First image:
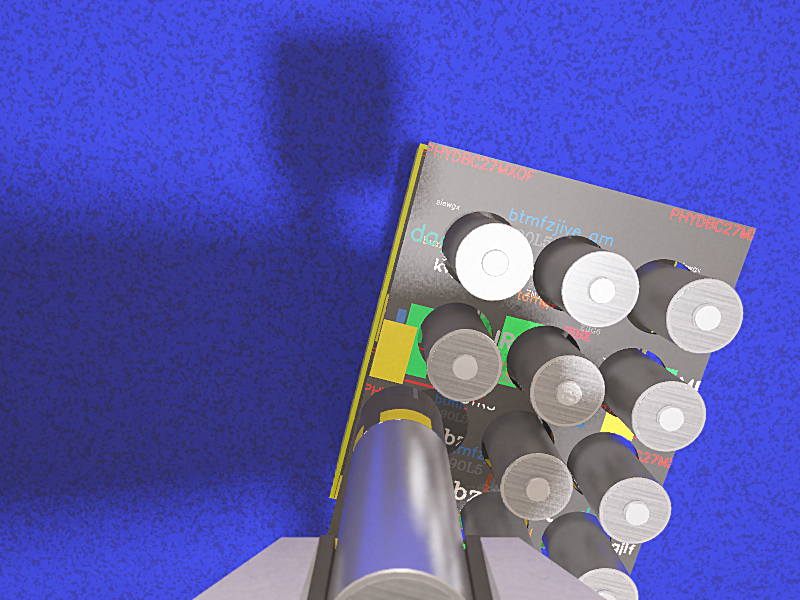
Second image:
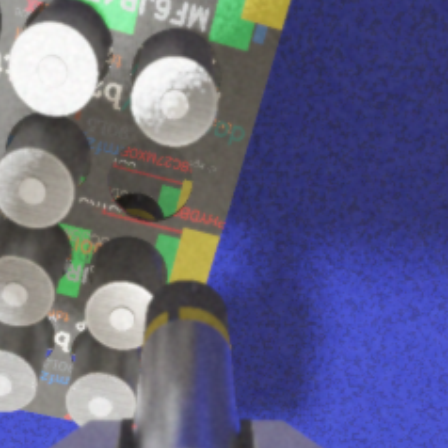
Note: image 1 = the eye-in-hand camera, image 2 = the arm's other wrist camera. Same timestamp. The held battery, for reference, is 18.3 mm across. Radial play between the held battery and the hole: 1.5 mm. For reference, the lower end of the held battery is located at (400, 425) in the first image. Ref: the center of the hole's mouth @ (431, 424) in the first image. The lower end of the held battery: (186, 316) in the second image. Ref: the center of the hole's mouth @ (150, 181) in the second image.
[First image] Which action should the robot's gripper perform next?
Shift the held battery 7.8 mm right and 17.4 mm farther from the camera. Then slide it straight in.
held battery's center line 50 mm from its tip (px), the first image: (400, 563)
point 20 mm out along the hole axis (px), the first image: (435, 454)
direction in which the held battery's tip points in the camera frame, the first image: [0.00, -0.19, 0.98]
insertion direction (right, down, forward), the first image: [0.00, -0.19, 0.98]
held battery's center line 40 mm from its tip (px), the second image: (186, 414)
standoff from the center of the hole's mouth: 41.8 mm
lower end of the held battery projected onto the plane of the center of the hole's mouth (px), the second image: (186, 244)
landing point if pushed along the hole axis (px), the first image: (400, 368)
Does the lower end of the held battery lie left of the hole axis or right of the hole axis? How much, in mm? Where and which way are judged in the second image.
right, 10.0 mm
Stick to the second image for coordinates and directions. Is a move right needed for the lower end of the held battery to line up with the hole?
no
